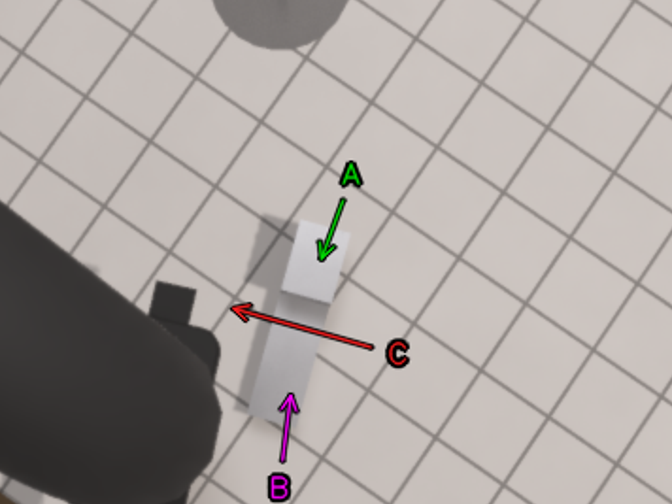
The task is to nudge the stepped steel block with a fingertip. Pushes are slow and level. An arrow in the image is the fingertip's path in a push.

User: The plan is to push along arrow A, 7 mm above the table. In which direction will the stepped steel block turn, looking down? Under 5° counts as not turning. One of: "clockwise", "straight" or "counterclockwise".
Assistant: straight

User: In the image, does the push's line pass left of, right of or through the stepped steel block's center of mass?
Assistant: Through it

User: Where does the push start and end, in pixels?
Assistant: From [343, 200] to [321, 258]
